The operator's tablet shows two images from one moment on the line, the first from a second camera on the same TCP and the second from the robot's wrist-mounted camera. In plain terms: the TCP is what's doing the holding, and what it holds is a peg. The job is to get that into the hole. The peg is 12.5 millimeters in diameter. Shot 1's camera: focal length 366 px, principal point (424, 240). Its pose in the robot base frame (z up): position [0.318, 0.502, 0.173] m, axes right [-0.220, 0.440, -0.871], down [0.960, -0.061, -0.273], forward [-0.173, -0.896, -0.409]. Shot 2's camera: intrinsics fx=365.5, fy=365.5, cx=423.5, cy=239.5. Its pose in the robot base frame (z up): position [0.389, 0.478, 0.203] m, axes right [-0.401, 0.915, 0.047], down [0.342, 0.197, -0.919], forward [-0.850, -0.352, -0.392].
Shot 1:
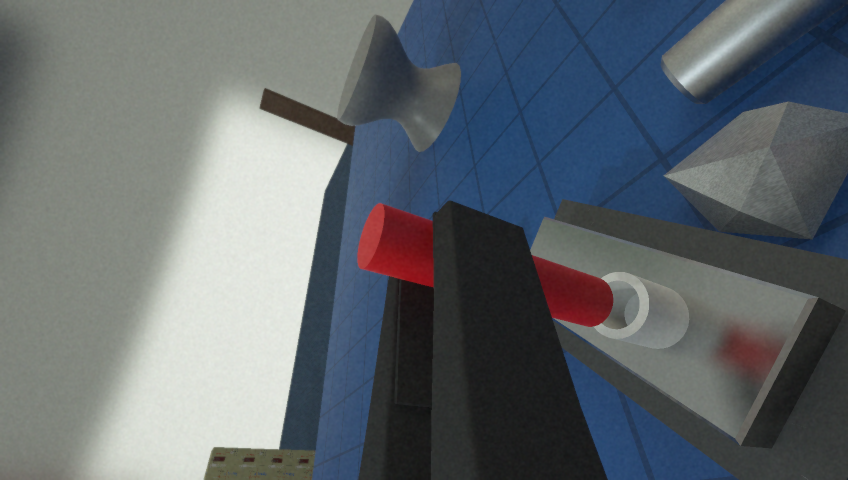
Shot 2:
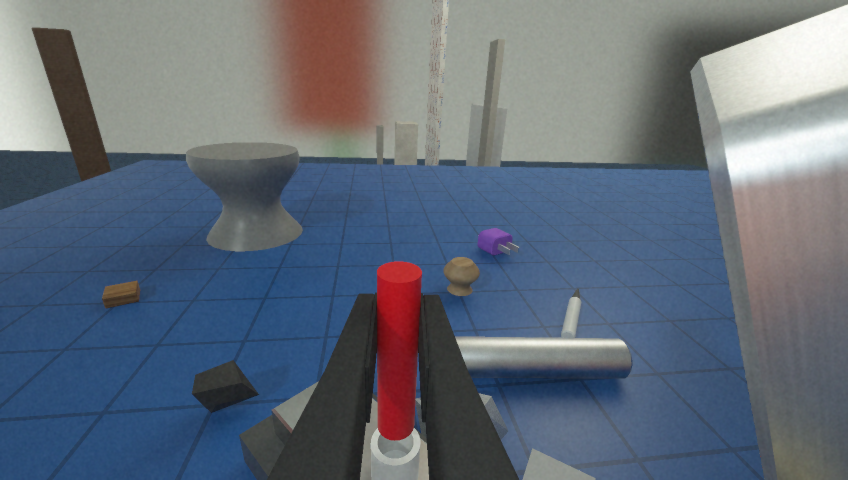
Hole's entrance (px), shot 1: (615, 304)
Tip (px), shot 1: (590, 301)
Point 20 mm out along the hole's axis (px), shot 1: (560, 287)
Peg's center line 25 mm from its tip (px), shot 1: (512, 278)
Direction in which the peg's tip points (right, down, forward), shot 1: [0.87, 0.27, 0.41]
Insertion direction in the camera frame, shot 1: [0.87, 0.27, 0.41]
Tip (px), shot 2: (395, 424)
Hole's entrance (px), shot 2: (395, 441)
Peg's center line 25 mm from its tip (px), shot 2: (397, 366)
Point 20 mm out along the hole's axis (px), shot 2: (396, 399)
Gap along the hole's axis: 10.1 mm
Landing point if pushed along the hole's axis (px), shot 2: (395, 445)
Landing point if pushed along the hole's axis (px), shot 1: (617, 309)
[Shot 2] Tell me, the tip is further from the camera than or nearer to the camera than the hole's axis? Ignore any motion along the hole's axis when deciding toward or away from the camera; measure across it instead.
Nearer
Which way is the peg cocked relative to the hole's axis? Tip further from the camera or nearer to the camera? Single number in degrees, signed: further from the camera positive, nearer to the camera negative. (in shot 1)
0
